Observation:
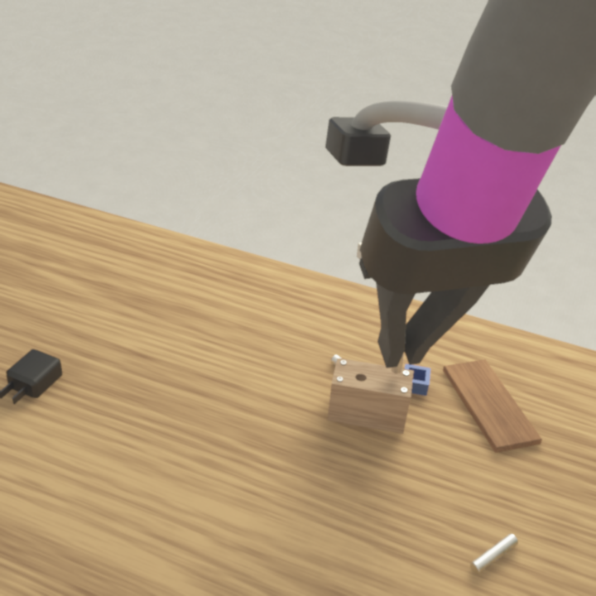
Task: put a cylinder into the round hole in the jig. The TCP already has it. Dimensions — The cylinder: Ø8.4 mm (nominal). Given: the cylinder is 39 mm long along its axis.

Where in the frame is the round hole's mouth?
(360, 377)
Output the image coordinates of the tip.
(396, 370)
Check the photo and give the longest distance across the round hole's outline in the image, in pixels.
11
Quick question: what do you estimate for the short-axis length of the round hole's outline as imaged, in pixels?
8
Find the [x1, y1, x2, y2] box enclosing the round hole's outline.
[355, 373, 366, 381]
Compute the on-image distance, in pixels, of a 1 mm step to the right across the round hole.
1.3
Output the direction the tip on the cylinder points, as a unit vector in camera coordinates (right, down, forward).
[0.01, 0.79, 0.61]
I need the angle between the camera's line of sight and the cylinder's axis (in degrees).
47.3
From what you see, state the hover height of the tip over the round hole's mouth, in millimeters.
6
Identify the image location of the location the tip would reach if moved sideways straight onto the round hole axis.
(361, 371)
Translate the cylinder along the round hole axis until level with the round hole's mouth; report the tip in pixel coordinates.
(395, 376)
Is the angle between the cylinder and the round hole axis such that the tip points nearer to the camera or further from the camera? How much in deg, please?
Can't tell exactly from this view: somewhere between 14.0 degrees nearer and 15.0 degrees further. A closer look or another angle would help.
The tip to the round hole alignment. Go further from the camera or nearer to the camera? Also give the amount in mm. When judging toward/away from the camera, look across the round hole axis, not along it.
8 mm nearer
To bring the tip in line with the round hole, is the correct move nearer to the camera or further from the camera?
nearer
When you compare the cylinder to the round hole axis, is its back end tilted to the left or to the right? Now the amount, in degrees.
Hard to tell from this view: probably between 28.0 degrees left and 1.0 degrees right. A closer look or another angle would help.
